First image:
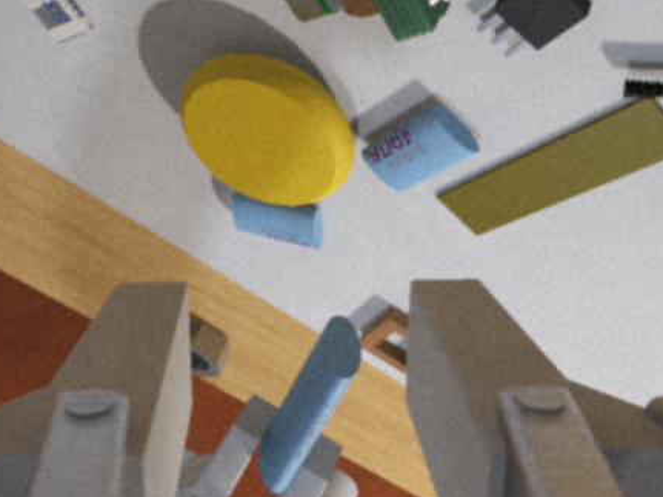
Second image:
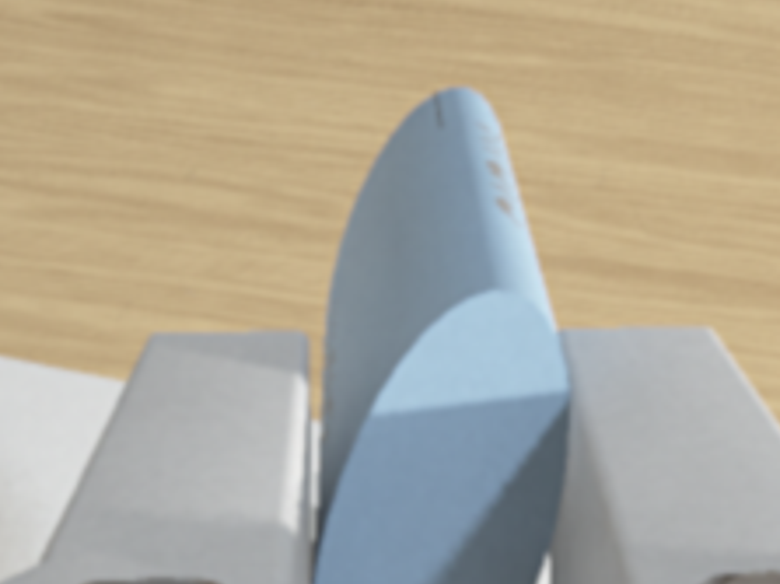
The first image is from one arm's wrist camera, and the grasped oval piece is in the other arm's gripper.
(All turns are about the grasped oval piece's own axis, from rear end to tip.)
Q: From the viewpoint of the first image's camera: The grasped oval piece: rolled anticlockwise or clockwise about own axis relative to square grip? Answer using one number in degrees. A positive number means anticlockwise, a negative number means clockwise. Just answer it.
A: +16

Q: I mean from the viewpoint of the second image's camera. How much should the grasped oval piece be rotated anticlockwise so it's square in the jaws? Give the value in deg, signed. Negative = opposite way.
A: +16
